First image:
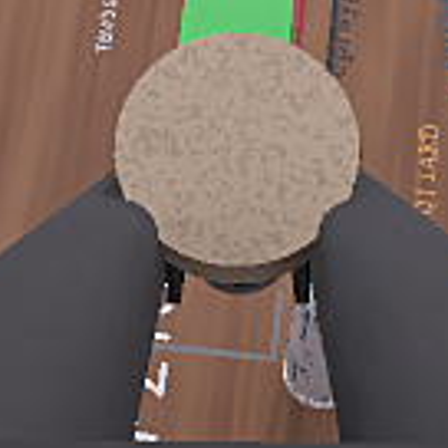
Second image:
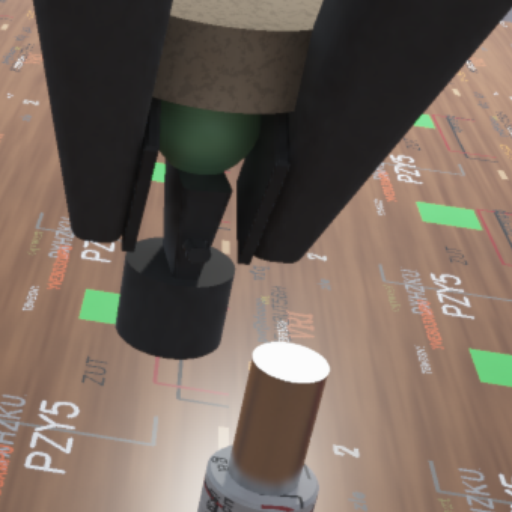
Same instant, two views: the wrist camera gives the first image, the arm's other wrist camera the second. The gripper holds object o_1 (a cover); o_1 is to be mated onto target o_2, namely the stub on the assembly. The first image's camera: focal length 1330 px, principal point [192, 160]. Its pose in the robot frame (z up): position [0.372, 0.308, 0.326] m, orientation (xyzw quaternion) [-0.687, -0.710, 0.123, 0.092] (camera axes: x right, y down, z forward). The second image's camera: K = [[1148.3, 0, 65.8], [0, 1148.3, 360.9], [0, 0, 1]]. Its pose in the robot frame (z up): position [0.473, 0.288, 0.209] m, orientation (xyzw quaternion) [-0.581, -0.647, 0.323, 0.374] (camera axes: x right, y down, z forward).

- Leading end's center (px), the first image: [239, 244]
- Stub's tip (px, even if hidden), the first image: [363, 250]
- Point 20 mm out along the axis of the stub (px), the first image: [375, 216]
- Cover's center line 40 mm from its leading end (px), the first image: [237, 169]
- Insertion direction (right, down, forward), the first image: [0.04, 0.30, 0.95]
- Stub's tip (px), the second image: [290, 361]
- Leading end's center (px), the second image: [167, 332]
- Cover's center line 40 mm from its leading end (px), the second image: [213, 71]
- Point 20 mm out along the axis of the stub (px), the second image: [320, 242]
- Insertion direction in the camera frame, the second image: [-0.11, 0.85, 0.51]
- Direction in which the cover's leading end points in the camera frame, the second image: [-0.11, 0.85, 0.52]
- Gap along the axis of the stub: 2.7 mm
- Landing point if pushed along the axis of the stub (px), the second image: [165, 348]
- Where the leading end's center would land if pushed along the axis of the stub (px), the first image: [240, 248]
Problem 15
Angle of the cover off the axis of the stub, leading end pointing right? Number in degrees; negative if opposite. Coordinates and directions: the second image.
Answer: 0
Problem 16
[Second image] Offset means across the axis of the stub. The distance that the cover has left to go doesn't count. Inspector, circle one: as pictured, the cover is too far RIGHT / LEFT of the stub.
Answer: Left
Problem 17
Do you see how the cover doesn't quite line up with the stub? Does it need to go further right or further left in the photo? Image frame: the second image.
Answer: It needs to go further right.
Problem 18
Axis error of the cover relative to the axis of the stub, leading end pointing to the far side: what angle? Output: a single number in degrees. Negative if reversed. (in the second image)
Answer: 0
